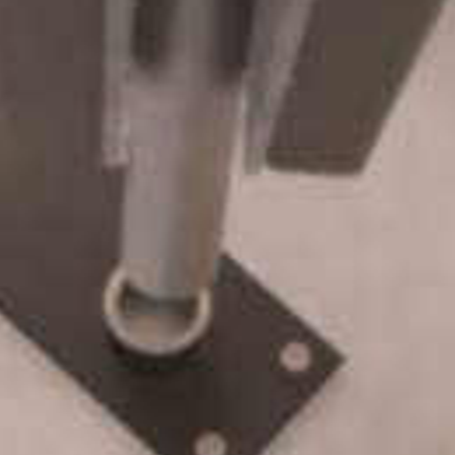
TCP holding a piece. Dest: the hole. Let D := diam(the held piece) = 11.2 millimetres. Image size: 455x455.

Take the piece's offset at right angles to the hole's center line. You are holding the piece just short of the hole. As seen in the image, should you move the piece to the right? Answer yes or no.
No

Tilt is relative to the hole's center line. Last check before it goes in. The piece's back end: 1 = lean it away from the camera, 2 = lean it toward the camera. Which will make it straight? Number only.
2

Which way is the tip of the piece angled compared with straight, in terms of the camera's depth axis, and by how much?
Toward the camera, 19.3°

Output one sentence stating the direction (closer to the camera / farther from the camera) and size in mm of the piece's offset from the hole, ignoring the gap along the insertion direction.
The piece is 4 mm closer to the camera.
